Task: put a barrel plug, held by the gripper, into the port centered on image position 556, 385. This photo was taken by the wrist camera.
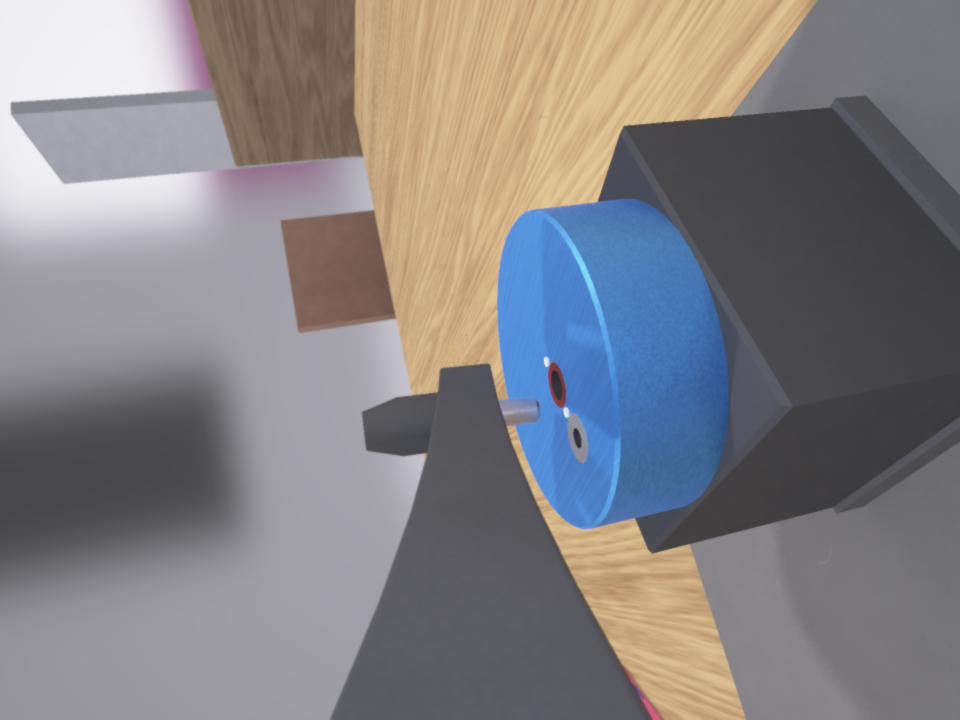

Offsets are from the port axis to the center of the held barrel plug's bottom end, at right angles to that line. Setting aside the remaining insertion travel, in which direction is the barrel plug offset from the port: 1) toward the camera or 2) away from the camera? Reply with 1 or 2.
2
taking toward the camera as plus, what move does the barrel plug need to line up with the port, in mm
+2.5 mm
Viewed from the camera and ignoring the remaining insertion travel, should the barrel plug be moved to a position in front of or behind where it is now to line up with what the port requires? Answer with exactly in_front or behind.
in_front
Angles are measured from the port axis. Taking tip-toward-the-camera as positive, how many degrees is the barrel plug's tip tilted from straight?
2 degrees
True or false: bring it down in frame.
False
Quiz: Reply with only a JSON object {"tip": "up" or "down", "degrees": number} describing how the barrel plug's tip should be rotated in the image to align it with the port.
{"tip": "up", "degrees": 3}
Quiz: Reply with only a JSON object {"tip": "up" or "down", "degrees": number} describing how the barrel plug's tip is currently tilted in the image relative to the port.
{"tip": "down", "degrees": 3}
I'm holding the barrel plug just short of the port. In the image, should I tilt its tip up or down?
Up
